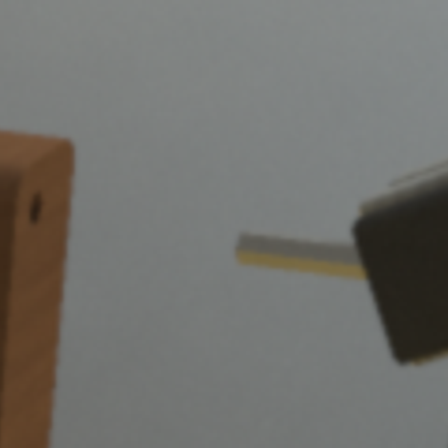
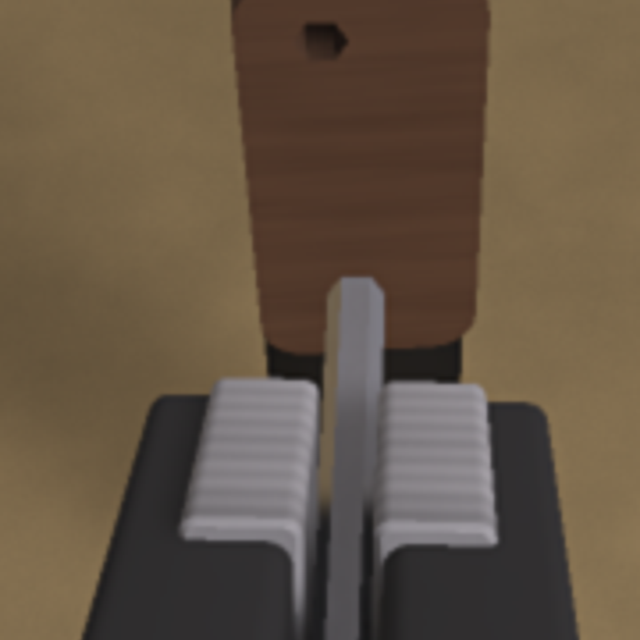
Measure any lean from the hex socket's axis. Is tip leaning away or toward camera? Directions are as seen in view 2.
away
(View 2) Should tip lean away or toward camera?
toward
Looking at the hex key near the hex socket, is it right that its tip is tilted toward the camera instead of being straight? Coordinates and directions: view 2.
No
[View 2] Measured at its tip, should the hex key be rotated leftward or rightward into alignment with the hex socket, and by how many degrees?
Leftward, 5°
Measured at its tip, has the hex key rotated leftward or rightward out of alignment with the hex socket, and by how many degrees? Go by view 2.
Rightward, 5°
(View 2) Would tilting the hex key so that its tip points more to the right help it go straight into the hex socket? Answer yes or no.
no
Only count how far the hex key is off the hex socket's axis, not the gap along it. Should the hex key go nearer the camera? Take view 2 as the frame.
Yes
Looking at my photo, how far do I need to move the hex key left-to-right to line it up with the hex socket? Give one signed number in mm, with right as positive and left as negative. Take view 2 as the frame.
-1.6 mm
